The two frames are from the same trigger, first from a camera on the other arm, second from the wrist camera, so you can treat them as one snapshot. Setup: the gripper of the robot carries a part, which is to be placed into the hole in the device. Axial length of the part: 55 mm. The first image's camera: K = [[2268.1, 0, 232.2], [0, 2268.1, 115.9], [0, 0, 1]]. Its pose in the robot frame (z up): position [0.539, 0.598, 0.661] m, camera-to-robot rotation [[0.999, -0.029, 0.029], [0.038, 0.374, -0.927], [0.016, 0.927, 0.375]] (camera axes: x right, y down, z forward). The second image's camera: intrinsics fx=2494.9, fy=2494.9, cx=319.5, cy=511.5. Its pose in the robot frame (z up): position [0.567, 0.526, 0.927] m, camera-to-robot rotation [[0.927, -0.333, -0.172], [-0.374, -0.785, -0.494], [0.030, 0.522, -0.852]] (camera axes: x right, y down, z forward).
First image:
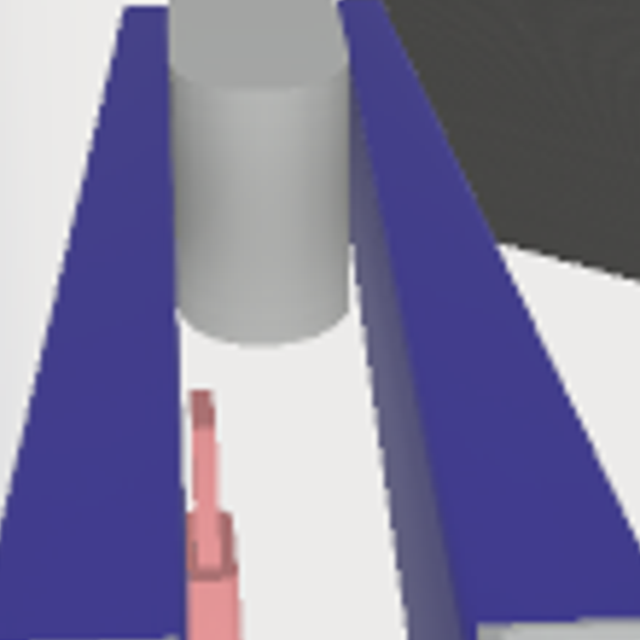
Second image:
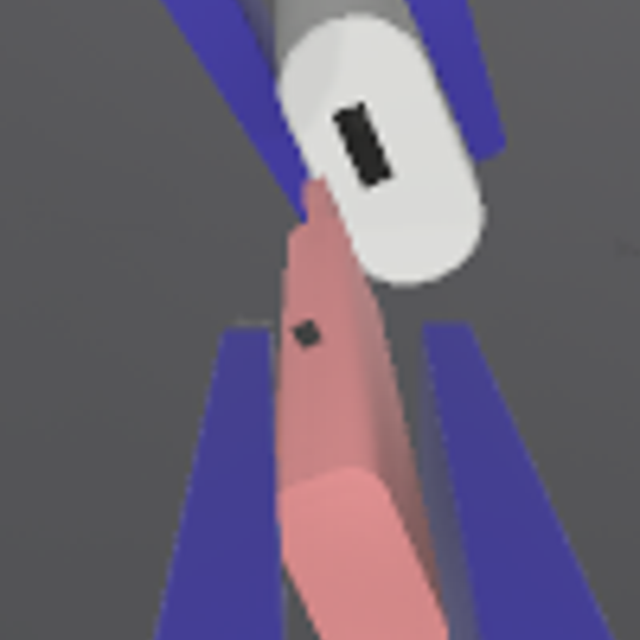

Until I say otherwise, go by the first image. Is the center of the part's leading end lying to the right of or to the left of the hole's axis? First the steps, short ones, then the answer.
Tip at [202, 409], hole at [245, 280]
Gap along the axis ≈ 10.6 mm
Pushed straight in, it lands at [198, 283]
Its miss has a component of 46.4 px to the left
Scale that way ≈ 13.49 px/mm
Offset = 46.4 / 13.49 = 3.4 mm
=> Left
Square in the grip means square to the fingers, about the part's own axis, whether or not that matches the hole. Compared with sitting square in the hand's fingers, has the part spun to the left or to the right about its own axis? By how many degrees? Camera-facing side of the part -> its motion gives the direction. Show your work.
Across its tip, its midline runs from [191, 409] to [214, 408]
Square in the fingers, that would run from [191, 411] to [213, 406]
So it's rolled about 20° to the left
=> 20° left
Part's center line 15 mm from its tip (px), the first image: [208, 577]
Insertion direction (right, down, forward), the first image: [-0.02, -0.93, -0.38]
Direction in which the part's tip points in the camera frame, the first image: [-0.02, -0.93, -0.38]
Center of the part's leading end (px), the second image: [328, 211]
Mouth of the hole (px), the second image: [363, 146]
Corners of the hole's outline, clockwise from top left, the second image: [332, 114], [362, 103], [393, 176], [363, 188]
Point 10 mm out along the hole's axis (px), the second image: [369, 196]
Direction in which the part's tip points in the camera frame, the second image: [-0.04, -0.52, 0.85]
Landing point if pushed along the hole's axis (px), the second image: [323, 158]
